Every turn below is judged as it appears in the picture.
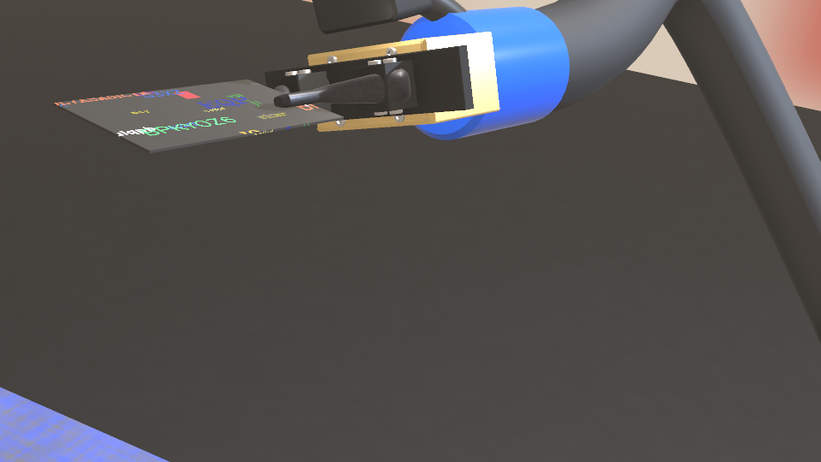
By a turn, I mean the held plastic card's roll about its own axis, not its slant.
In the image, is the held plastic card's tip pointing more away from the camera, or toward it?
Toward
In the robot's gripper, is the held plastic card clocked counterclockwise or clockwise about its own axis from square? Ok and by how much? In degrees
Clockwise, 20°
